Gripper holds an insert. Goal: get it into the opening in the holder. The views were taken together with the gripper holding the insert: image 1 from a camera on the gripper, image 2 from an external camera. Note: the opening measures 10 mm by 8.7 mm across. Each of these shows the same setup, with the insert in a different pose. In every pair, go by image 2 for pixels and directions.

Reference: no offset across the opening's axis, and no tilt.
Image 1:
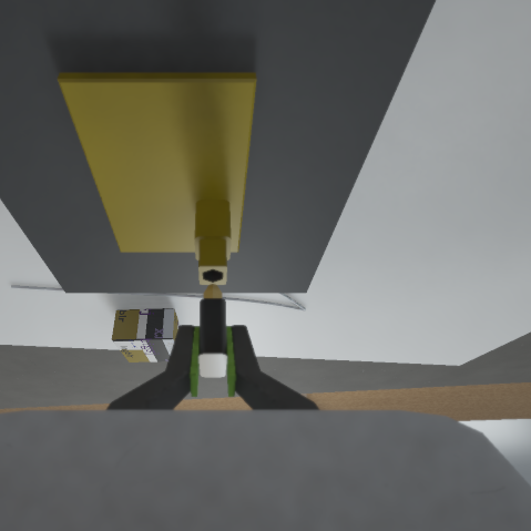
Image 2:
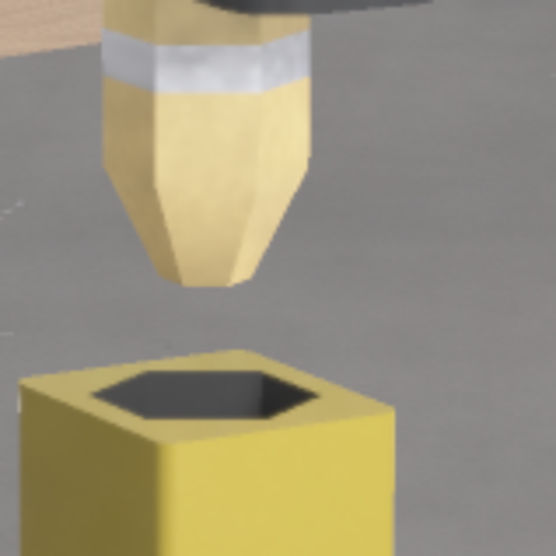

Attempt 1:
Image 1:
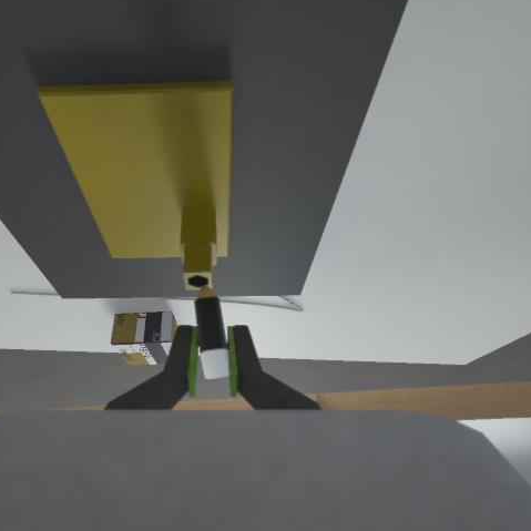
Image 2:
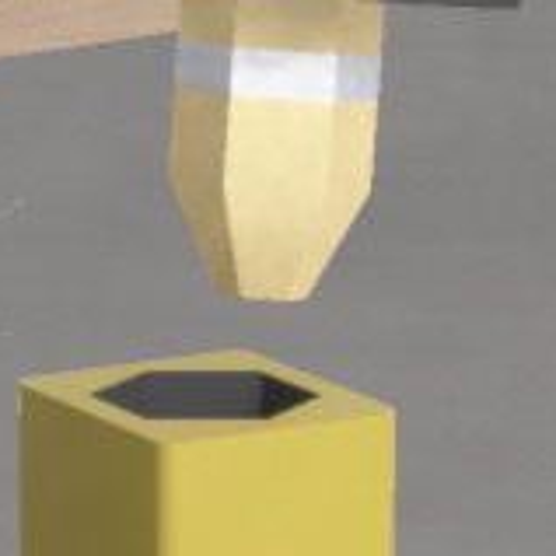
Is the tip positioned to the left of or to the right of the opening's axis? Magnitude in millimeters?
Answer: right, 2.4 mm
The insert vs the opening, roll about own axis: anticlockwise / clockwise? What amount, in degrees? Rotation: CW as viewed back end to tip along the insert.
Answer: anticlockwise, 2 degrees
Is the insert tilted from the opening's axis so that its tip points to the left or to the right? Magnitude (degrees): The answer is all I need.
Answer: left, 4 degrees
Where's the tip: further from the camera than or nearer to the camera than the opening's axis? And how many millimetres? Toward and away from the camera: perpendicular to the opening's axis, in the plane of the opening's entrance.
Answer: further, 1.9 mm
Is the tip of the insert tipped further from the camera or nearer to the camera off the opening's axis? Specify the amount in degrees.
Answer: nearer, 7 degrees
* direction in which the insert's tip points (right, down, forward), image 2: [-0.08, 0.98, 0.20]

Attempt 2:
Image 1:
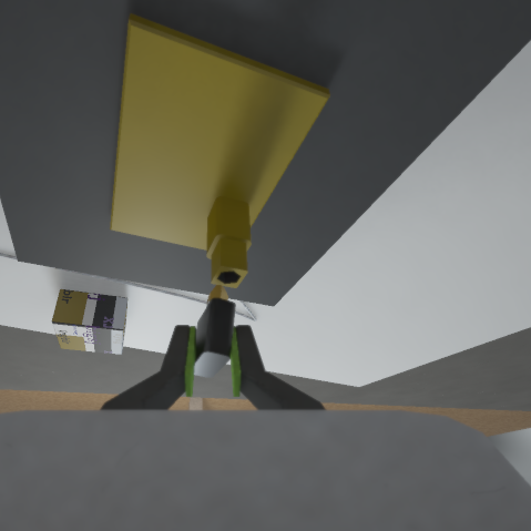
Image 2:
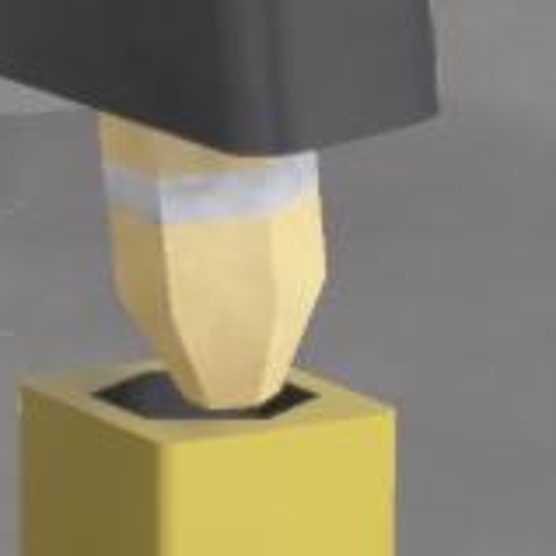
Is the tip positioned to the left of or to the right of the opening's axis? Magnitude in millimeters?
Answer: right, 1.2 mm
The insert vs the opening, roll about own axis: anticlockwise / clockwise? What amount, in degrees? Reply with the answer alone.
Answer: anticlockwise, 1 degree
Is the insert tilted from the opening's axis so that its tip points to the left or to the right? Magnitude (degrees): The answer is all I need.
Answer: right, 6 degrees
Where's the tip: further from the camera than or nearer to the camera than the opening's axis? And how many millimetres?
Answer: nearer, 6.0 mm
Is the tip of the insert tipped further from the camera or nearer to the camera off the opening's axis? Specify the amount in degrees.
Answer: further, 4 degrees
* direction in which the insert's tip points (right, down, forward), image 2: [0.08, 0.91, 0.40]

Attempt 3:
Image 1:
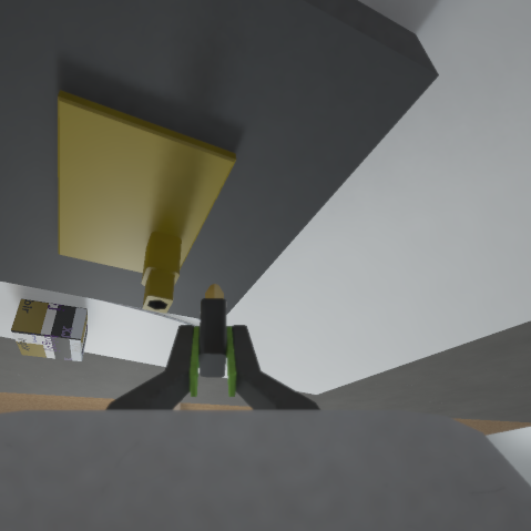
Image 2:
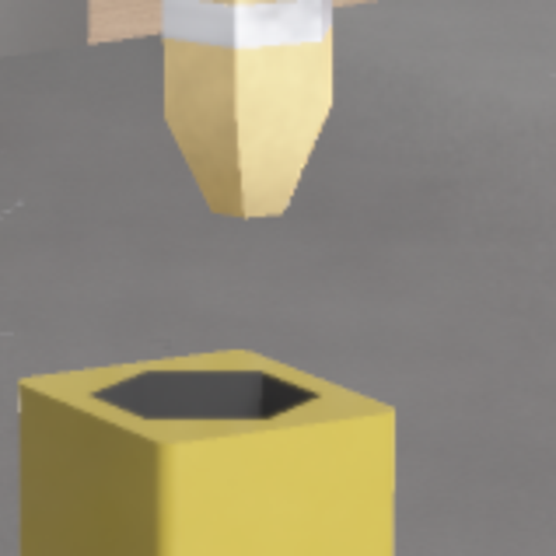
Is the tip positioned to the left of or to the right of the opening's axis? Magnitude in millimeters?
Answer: right, 2.0 mm
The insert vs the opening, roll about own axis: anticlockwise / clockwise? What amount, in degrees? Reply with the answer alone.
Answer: anticlockwise, 21 degrees
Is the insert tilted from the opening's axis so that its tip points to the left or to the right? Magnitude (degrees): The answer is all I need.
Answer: right, 1 degree
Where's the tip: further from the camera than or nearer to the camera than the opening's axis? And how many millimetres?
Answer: further, 31.7 mm
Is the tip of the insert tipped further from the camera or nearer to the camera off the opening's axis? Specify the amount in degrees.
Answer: further, 1 degree
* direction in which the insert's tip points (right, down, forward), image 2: [0.00, 0.94, 0.34]

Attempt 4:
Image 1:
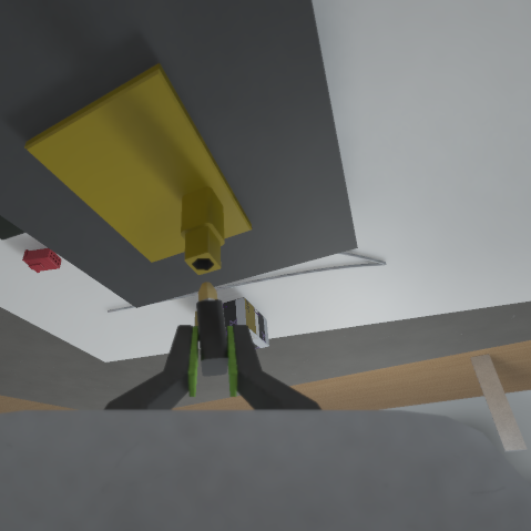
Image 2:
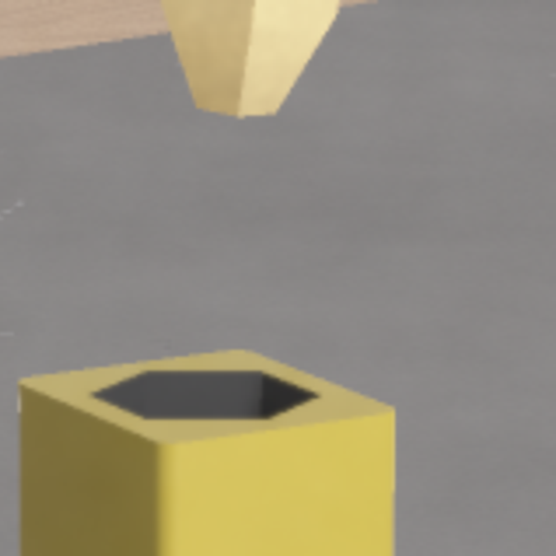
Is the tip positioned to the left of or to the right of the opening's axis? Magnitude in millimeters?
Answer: right, 1.2 mm
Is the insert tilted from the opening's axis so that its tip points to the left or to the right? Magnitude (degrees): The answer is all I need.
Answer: left, 5 degrees
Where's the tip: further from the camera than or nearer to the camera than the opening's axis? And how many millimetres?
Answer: further, 3.0 mm
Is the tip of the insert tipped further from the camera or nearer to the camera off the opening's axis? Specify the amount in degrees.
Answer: further, 3 degrees
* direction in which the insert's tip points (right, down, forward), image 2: [-0.10, 0.92, 0.38]
